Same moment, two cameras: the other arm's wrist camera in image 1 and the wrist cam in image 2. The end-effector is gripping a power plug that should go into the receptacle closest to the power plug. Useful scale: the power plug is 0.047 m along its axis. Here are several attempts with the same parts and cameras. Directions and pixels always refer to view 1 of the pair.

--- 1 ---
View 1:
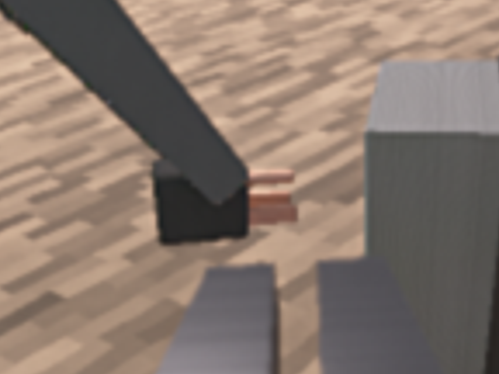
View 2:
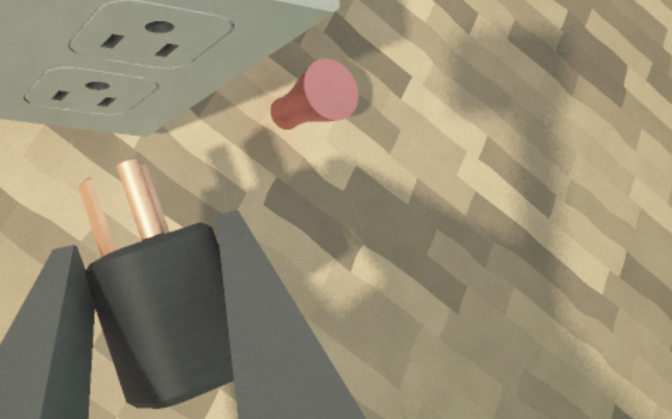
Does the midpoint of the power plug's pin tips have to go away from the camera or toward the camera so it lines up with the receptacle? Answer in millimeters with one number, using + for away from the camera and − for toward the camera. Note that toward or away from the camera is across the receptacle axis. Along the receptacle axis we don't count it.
-6.5

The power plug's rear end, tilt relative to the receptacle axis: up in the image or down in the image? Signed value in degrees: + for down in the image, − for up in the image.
+6

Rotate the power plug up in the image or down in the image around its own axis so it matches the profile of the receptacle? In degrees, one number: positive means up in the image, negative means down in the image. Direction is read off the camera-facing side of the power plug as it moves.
-3

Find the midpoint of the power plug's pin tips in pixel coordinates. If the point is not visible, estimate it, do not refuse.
(293, 192)

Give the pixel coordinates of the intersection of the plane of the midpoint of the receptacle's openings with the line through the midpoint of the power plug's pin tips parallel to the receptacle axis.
(372, 194)

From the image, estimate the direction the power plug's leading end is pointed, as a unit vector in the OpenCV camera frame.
[0.98, -0.10, 0.16]

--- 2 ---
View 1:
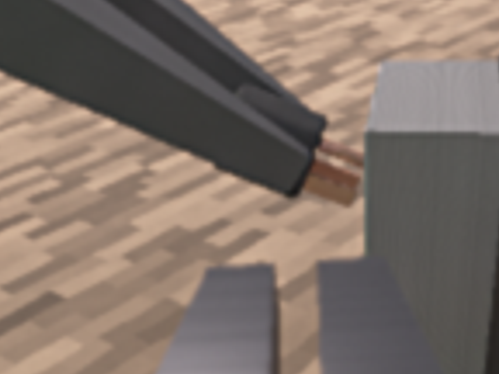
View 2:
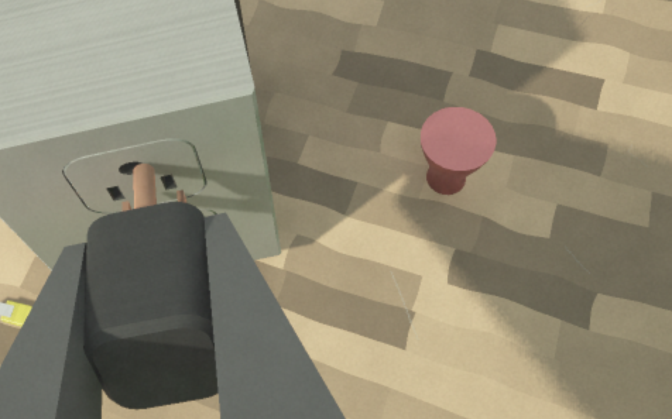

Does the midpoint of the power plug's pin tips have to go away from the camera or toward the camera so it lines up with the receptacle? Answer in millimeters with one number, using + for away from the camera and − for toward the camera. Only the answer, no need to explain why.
+2.3

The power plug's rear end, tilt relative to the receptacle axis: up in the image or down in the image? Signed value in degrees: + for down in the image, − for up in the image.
-20

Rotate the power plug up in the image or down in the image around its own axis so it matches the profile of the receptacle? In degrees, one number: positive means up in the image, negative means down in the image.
-1

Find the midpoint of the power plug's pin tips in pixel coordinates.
(361, 178)

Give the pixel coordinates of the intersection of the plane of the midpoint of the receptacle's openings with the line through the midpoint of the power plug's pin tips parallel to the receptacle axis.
(371, 178)

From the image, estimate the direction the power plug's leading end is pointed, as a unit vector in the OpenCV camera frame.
[0.93, 0.36, 0.04]

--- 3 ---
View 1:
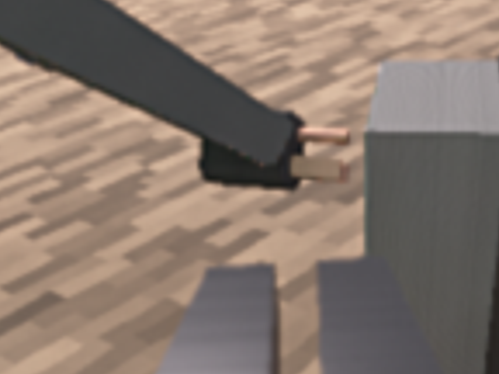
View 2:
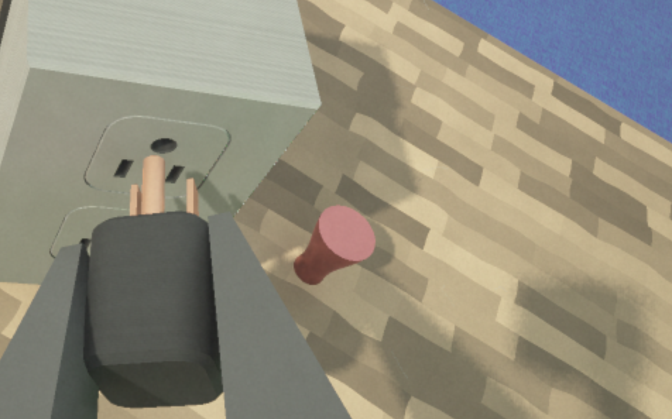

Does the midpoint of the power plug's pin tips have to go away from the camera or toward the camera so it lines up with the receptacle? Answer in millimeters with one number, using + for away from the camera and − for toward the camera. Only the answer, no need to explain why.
+1.0

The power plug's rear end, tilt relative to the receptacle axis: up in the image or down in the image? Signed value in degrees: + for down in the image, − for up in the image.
-3

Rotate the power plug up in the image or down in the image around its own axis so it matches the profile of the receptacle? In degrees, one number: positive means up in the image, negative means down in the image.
-31

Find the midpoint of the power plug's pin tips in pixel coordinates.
(346, 156)

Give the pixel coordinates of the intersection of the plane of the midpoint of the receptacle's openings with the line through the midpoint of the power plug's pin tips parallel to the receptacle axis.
(372, 156)

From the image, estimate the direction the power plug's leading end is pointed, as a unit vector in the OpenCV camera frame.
[0.96, 0.11, -0.24]
